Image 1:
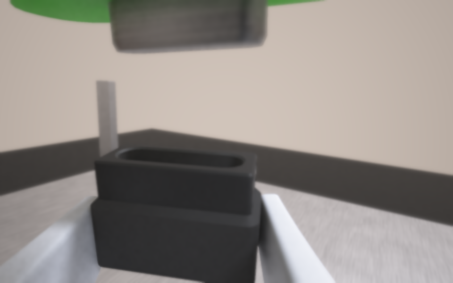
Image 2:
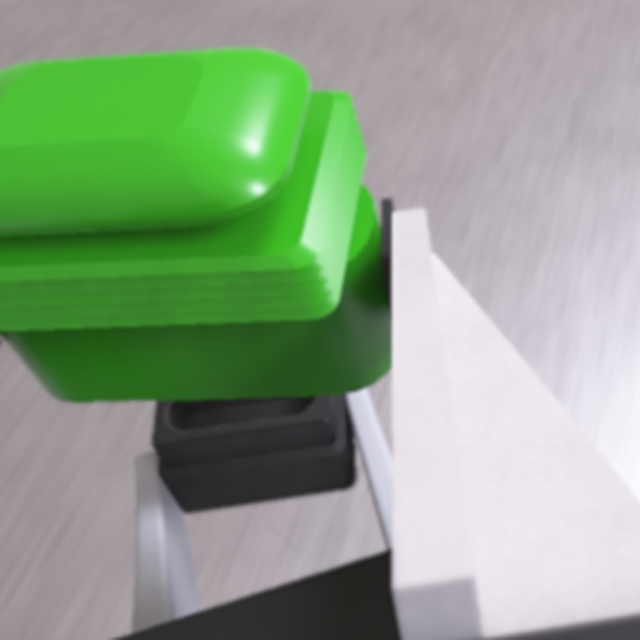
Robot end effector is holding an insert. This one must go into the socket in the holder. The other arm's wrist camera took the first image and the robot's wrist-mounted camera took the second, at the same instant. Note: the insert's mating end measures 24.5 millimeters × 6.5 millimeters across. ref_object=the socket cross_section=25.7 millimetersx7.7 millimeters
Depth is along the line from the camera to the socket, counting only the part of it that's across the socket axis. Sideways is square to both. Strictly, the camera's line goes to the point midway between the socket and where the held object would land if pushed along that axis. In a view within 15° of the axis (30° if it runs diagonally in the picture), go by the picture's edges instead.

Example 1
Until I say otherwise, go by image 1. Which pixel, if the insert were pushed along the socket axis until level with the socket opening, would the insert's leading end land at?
(187, 172)
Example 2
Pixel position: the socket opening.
(179, 156)
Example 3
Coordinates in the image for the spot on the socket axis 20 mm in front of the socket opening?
(177, 50)
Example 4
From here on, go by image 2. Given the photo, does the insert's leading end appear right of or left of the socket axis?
right
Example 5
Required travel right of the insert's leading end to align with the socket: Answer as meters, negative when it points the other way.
-0.0009
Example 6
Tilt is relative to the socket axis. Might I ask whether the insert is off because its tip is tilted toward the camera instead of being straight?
Yes
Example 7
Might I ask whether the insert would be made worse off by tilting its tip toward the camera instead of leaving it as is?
Yes
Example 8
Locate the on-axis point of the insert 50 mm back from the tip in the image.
(110, 129)
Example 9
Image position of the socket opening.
(241, 402)
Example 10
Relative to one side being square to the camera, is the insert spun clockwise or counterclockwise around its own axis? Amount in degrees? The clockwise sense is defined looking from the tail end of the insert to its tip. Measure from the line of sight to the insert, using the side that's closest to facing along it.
clockwise, 33°
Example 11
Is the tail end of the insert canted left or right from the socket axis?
left
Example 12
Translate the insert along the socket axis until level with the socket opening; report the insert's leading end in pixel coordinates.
(262, 437)
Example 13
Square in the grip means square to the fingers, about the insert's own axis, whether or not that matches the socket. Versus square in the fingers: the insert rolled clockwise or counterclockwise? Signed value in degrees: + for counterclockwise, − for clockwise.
-10
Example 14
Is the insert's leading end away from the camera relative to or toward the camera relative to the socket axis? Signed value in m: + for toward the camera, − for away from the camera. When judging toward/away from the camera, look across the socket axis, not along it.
+0.0083
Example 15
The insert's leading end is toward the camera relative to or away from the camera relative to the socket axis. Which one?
toward
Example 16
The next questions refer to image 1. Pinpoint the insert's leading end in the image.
(185, 49)
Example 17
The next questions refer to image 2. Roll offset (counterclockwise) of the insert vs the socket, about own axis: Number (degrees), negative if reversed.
-10
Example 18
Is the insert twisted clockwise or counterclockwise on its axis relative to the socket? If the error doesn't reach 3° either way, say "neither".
clockwise
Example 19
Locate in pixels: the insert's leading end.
(233, 372)
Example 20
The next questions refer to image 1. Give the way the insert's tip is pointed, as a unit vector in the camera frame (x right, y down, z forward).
[0.02, 0.97, 0.23]
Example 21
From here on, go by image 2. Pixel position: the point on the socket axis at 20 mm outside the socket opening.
(211, 336)
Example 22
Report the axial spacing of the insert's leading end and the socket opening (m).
0.0199 m
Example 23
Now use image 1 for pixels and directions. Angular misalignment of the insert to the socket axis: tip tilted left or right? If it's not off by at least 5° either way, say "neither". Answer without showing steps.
neither
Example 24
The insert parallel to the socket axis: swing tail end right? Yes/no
yes
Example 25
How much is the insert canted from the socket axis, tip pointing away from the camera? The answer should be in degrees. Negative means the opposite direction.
-3
